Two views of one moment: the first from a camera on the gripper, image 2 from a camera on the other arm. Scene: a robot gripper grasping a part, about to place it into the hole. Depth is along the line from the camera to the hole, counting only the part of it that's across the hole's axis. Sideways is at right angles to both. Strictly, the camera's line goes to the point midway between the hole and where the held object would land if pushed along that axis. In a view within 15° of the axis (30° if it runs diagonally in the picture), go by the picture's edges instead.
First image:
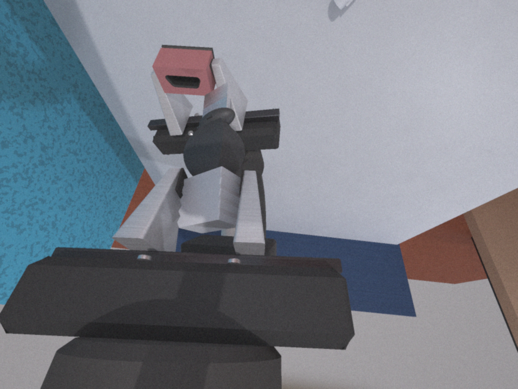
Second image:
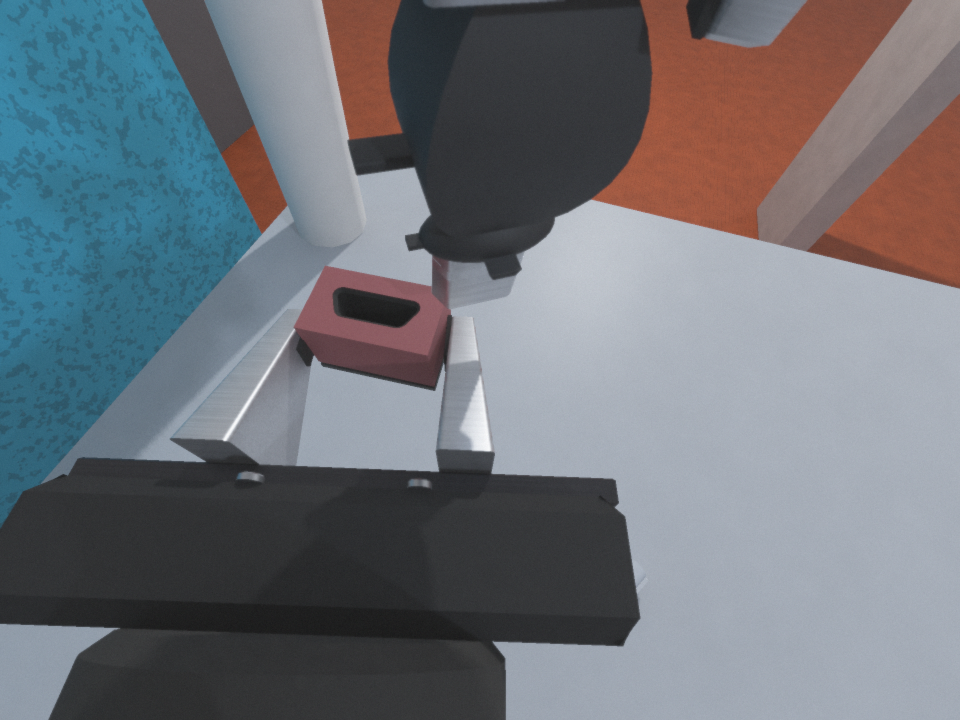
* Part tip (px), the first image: [218, 91]
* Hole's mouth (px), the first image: [183, 82]
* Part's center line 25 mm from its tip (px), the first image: [216, 122]
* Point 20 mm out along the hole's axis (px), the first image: [176, 103]
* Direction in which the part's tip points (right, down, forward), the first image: [-0.01, -0.93, 0.38]
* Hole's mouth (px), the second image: [373, 307]
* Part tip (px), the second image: [475, 293]
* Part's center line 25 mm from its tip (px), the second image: [490, 220]
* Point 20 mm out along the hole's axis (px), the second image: [353, 255]
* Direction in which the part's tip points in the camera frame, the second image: [-0.12, 0.38, 0.92]
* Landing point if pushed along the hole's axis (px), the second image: [475, 317]
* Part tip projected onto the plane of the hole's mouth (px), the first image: [221, 80]
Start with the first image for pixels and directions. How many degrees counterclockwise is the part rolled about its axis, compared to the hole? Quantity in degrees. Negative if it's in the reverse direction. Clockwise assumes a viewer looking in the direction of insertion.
31.1
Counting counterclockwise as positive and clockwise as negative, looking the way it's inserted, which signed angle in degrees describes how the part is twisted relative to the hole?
31.1°
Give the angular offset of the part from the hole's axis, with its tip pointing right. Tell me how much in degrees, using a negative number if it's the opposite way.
-7.4
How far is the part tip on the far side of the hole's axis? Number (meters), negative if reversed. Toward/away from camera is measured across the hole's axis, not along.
-0.0149
